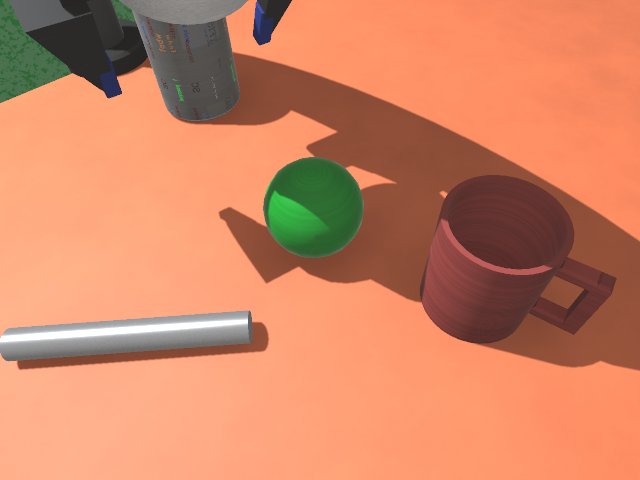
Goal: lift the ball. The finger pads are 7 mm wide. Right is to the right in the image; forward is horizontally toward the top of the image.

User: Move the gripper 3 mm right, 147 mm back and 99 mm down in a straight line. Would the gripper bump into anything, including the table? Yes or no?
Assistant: Yes
